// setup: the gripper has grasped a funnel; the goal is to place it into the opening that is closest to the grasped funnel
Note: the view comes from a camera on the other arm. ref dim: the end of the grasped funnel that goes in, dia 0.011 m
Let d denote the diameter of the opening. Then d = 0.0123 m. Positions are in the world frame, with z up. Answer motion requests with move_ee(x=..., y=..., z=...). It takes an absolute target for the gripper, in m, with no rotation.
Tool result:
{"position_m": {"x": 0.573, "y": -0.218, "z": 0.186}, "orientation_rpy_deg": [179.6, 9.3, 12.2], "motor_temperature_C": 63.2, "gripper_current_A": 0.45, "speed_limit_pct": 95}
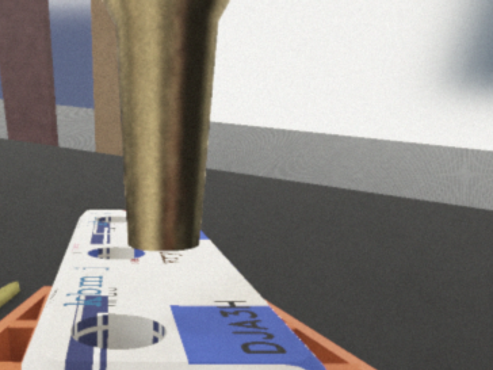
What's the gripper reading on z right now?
0.186 m

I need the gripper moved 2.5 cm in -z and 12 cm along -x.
move_ee(x=0.453, y=-0.218, z=0.161)
